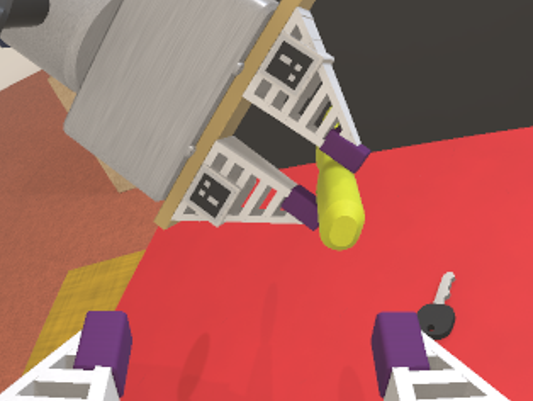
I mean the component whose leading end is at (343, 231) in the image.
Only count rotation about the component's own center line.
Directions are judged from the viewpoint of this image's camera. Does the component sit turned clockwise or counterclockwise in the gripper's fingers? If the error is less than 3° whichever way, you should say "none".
counterclockwise

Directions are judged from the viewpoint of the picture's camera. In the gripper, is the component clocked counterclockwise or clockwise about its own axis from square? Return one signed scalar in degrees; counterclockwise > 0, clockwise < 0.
16
